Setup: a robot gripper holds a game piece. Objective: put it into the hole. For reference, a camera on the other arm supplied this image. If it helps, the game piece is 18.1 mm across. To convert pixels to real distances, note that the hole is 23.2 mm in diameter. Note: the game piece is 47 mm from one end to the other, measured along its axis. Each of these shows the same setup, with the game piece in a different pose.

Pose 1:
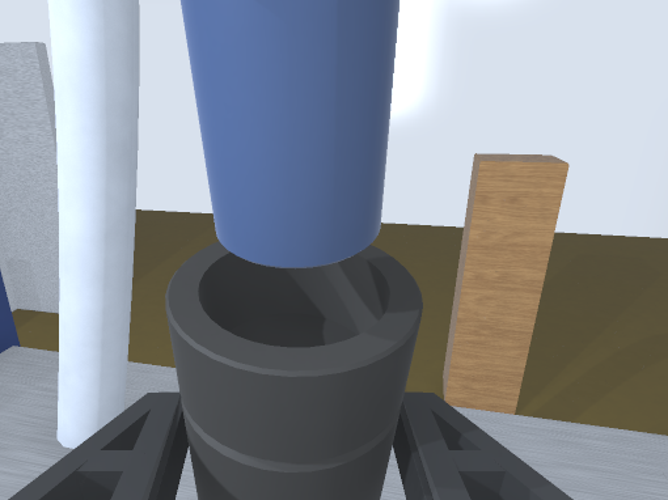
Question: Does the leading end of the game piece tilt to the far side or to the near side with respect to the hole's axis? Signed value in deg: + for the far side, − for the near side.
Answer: 2

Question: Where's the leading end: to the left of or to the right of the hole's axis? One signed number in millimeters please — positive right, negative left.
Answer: 0.2

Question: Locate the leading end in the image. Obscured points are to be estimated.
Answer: [297, 225]

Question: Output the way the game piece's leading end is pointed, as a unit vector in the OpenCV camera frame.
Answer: [0.04, 0.78, 0.63]

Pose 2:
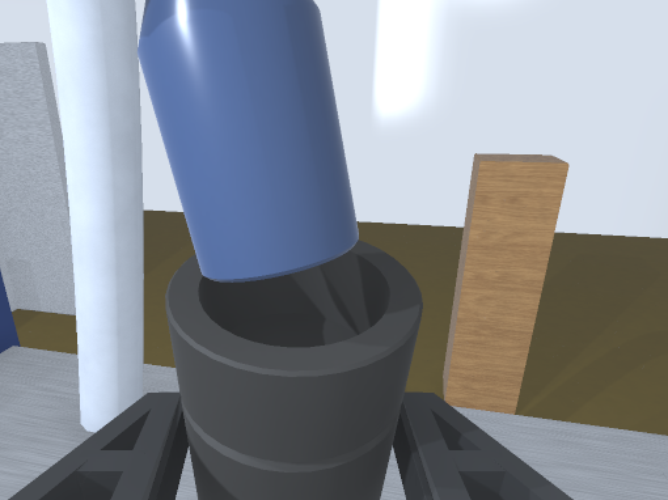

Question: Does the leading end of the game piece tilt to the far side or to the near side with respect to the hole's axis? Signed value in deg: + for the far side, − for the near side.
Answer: -17

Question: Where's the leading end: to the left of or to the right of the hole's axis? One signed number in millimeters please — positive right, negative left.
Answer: -1.7

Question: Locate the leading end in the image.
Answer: [280, 256]

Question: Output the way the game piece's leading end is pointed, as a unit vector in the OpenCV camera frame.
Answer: [0.22, 0.92, 0.33]

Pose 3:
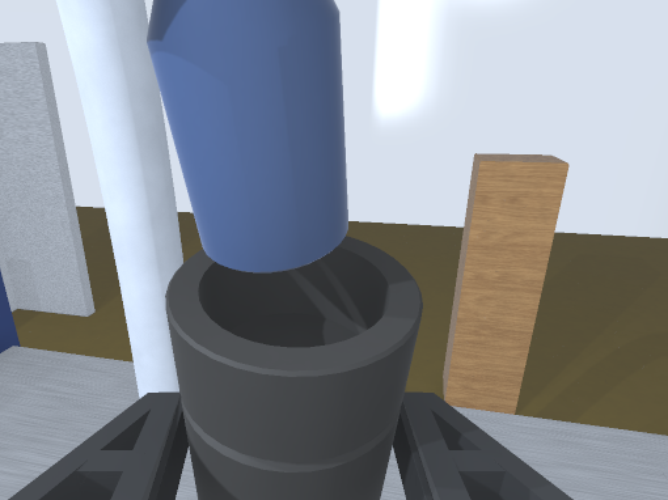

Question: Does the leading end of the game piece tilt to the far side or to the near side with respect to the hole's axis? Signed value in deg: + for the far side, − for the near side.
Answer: 4

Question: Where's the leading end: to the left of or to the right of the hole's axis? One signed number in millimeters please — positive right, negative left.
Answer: -2.4

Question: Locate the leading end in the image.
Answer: [275, 232]

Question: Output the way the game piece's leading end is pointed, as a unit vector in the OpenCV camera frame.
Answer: [0.11, 0.76, 0.65]

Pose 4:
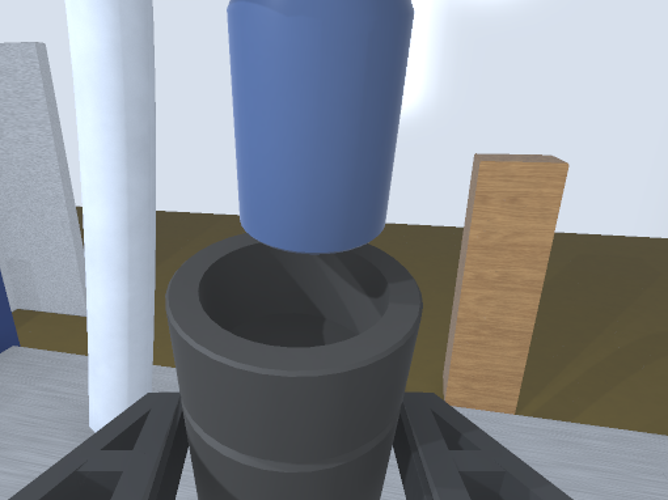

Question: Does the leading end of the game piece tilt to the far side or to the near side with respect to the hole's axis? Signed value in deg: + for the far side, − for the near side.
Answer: 0

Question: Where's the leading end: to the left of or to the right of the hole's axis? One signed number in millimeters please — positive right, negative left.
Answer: 1.9

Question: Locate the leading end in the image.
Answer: [312, 219]

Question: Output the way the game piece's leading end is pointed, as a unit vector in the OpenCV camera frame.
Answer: [-0.01, 0.79, 0.61]

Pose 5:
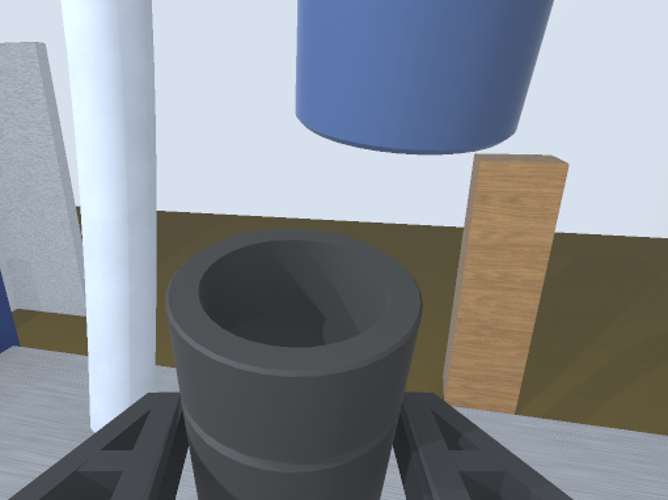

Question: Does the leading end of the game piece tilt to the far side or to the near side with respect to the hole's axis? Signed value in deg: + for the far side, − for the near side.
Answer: 0

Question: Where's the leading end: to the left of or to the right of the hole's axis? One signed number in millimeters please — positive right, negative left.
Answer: 9.3

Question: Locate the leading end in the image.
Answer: [401, 120]

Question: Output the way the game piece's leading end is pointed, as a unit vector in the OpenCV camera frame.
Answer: [-0.02, 0.80, 0.60]

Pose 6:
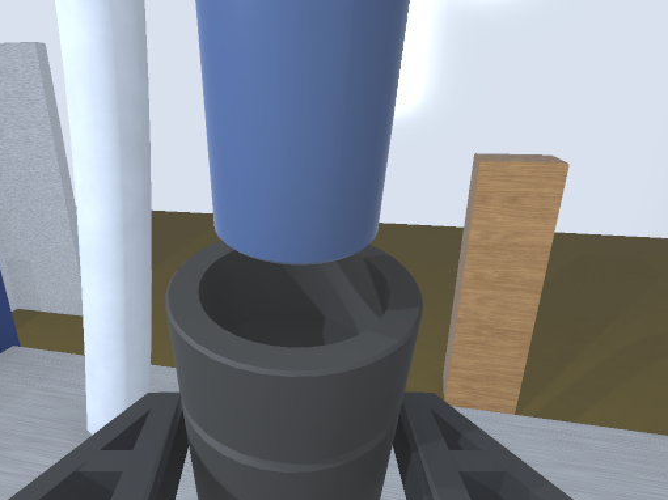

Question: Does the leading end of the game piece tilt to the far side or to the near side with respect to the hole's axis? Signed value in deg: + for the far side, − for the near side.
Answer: 0

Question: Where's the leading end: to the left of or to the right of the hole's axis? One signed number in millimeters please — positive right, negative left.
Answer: 0.0

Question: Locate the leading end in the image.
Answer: [296, 225]

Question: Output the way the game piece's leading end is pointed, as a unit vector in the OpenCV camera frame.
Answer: [-0.02, 0.80, 0.60]

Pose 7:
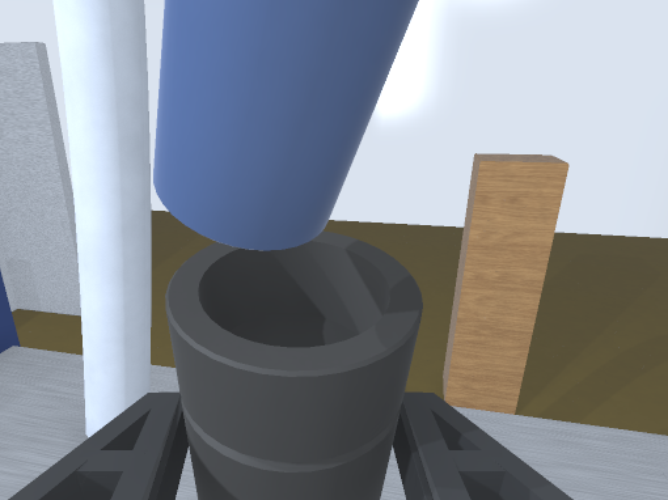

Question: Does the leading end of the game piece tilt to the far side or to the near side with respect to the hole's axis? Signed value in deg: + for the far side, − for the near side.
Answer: 12

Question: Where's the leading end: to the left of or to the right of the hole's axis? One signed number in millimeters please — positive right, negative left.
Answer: -5.5

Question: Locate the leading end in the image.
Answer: [244, 192]

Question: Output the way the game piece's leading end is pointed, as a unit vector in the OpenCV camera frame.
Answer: [-0.26, 0.63, 0.73]

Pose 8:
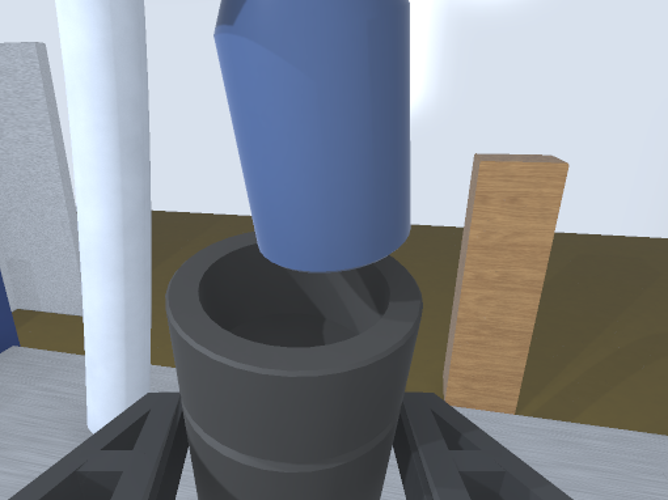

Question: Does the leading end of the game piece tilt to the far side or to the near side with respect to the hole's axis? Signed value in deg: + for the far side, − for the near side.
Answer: 0

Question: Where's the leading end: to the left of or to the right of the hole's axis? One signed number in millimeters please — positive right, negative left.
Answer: 4.3

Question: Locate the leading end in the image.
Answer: [332, 234]

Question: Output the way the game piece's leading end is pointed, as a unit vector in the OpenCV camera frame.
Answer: [0.15, 0.80, 0.58]
